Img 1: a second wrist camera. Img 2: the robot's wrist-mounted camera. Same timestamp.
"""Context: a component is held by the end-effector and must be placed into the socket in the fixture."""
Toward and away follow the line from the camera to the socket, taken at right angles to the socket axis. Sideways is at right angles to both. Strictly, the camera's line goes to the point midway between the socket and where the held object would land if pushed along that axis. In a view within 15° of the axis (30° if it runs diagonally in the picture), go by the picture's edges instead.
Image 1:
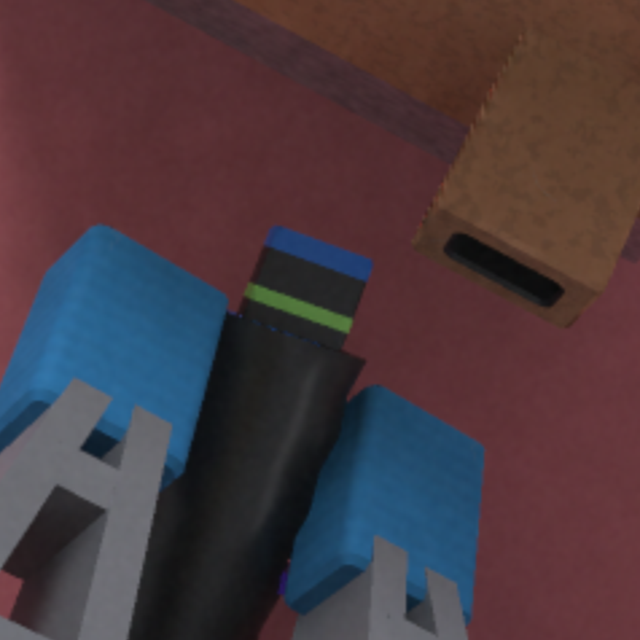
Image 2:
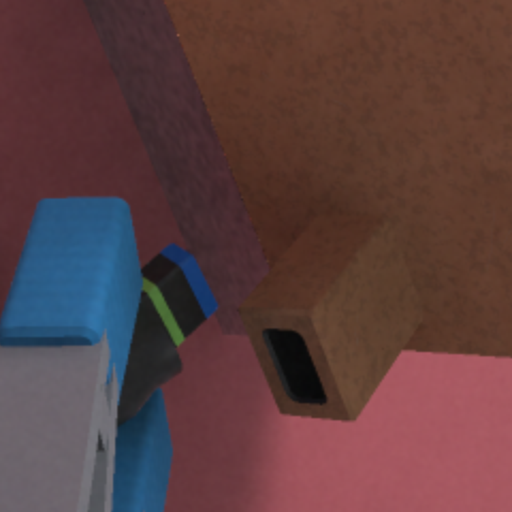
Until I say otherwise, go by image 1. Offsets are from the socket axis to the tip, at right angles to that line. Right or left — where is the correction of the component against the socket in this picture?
Right
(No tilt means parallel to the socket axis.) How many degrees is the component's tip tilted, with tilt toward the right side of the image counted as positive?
-7°
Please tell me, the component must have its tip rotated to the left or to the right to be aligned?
To the right.
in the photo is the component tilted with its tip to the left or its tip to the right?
left
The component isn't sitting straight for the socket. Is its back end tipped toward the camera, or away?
Away
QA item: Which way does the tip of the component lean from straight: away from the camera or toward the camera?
The tip leans 21° toward the camera.
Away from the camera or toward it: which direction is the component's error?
Away from the camera.
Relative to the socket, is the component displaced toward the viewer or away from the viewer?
Away from the viewer
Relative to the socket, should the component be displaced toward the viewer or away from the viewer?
Toward the viewer
